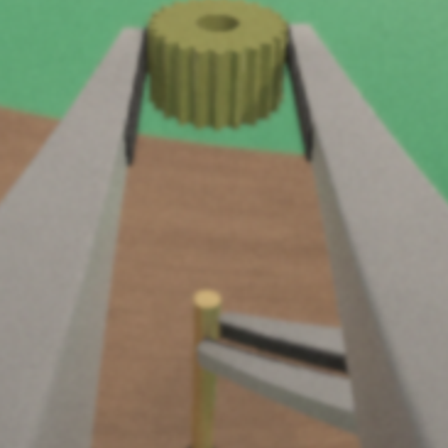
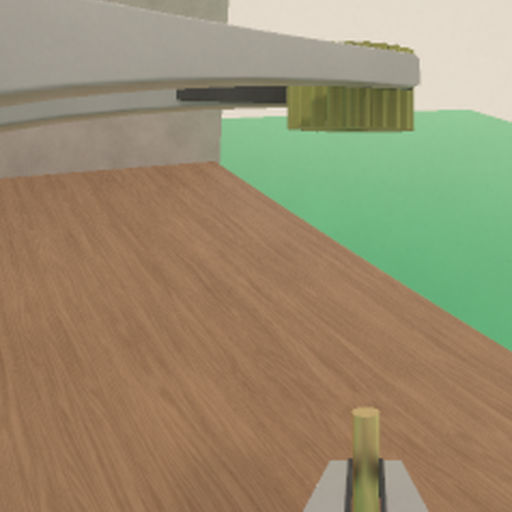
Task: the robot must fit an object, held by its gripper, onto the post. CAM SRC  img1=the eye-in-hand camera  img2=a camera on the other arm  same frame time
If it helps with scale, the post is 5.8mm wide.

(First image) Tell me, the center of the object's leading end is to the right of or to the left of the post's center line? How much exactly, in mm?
Right, 0.2 mm

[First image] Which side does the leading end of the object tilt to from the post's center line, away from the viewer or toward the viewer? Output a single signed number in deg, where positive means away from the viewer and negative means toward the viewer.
-1

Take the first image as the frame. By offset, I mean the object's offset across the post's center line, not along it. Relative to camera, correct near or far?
Far

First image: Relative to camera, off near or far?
Near

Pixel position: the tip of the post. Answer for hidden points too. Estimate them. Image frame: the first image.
x=207, y=299

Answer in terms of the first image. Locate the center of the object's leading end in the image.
x=215, y=96

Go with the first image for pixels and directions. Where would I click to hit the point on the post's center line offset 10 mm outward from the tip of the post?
x=208, y=268

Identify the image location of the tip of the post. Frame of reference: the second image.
x=365, y=412

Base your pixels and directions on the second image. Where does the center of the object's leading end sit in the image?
x=350, y=129

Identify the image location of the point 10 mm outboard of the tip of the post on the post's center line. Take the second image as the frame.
x=365, y=366

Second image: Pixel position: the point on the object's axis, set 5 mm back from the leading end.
x=350, y=104

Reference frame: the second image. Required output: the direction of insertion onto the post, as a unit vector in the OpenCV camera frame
[0.00, 1.00, 0.00]

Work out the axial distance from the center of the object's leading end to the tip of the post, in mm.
58.0 mm

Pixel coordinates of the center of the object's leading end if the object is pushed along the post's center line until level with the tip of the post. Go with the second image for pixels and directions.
x=351, y=414

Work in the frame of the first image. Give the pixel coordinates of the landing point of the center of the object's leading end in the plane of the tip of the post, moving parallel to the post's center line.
x=207, y=309
